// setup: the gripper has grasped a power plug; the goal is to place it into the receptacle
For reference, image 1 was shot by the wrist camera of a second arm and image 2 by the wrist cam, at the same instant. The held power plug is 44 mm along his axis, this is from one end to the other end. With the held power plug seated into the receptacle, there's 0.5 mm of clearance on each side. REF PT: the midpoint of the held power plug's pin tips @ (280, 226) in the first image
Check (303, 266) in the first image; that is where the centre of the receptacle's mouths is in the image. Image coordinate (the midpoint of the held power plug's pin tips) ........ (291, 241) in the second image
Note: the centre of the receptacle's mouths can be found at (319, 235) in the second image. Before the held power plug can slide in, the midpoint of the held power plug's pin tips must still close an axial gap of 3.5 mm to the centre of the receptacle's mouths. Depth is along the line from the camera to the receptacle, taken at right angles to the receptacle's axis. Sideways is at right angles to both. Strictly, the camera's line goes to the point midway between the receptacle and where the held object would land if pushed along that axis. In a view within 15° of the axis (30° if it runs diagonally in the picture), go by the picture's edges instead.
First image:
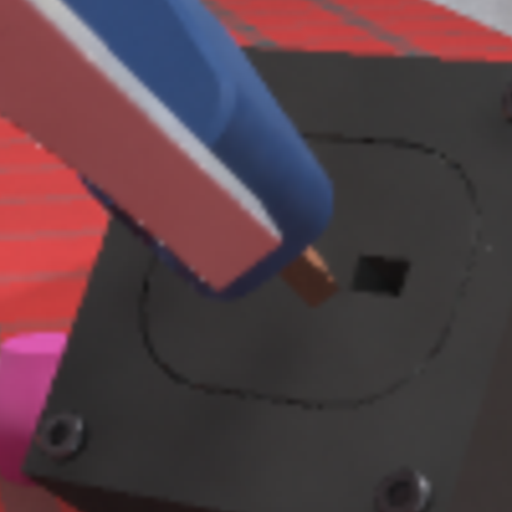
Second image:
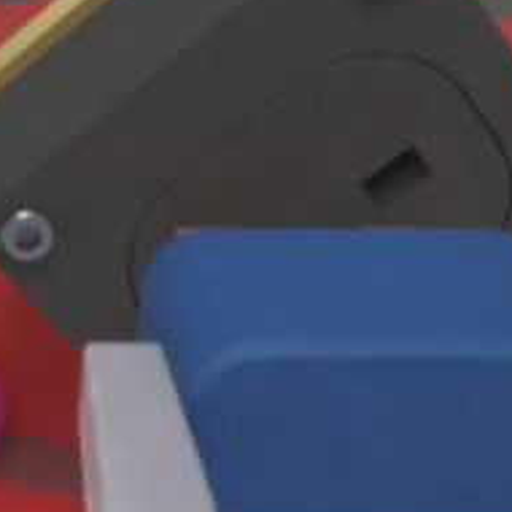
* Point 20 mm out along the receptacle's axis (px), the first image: (230, 197)
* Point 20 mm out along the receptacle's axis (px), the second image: (375, 313)
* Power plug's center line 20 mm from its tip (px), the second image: (337, 321)
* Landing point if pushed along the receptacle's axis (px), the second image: (283, 229)
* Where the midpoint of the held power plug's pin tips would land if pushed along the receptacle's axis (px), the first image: (292, 237)
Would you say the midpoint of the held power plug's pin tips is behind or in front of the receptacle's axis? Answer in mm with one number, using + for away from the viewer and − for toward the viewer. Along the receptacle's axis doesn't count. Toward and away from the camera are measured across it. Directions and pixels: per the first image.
4.3
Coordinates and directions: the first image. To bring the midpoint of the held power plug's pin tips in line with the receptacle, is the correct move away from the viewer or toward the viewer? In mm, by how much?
4.3 mm toward
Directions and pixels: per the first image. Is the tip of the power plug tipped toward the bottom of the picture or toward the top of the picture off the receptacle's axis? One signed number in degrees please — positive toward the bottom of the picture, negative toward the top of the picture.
1
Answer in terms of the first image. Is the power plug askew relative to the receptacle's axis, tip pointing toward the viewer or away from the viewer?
Toward
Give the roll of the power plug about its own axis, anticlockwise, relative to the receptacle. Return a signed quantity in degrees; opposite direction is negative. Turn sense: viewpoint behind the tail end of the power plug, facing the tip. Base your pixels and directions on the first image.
-41
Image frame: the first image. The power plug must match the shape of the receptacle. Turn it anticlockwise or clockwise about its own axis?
Anticlockwise
